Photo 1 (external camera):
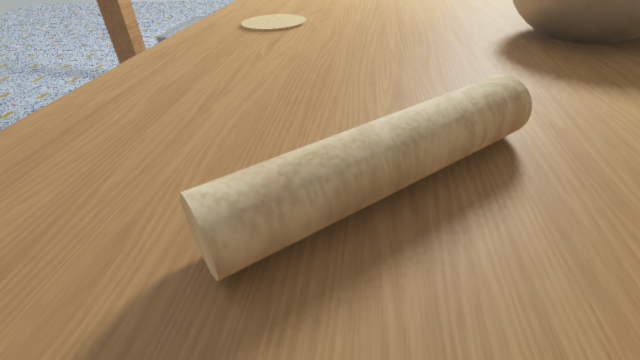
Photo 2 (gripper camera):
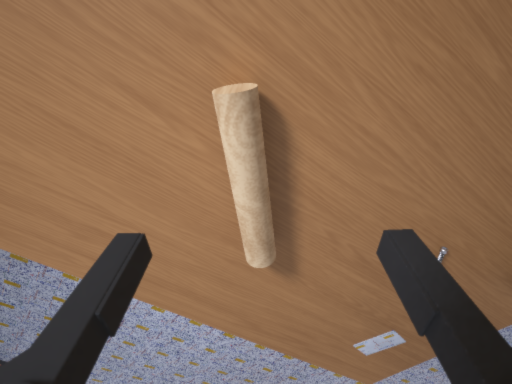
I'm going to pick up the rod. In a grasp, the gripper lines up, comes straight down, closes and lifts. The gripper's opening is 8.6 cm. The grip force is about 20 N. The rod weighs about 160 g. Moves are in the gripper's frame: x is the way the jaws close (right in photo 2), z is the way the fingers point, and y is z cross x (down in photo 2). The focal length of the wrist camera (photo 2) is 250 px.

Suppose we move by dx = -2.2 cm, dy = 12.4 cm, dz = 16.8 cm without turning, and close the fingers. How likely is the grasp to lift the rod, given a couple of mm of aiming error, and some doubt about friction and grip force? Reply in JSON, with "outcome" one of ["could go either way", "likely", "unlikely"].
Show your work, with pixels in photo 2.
Open fingertips: (208, 218) and (279, 217)
Their height above the table: 1.5 cm
Way in: clear.
The fingers overlap it by 2.5 cm from their tips.
Width at the pads: 4.0 cm
Once gripped, the pads press on it head-on.
Weight: about 160 g
Center of mass: (250, 189), 4.5 cm horizontally from the middle of where it's gripped
The pads can hold that.
Answer: {"outcome": "likely"}

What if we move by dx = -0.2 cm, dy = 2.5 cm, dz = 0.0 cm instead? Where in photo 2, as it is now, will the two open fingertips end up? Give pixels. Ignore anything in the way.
(160, 286) and (361, 284)

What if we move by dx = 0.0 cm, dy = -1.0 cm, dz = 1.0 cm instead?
(152, 207) and (374, 204)

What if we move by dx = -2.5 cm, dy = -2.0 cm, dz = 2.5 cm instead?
(99, 167) and (306, 162)

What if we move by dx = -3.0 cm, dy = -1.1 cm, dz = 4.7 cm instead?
(118, 164) and (286, 161)
